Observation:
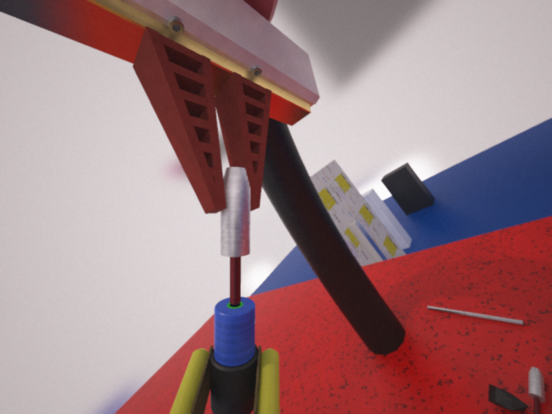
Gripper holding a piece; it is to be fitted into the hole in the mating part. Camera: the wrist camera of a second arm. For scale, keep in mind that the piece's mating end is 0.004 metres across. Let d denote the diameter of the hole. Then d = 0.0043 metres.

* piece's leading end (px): (235, 303)
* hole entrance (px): (235, 304)
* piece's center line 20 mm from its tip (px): (235, 247)
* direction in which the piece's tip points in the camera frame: [-0.01, 1.00, 0.02]
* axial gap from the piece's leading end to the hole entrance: 4.9 mm
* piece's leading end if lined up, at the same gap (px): (235, 292)
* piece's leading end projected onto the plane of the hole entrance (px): (235, 316)
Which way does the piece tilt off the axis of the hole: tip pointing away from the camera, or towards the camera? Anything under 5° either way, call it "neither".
neither
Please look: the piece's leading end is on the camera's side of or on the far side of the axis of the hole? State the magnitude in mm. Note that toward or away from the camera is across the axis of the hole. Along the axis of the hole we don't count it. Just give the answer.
9.1 mm to the camera's side
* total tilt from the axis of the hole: 0.0°
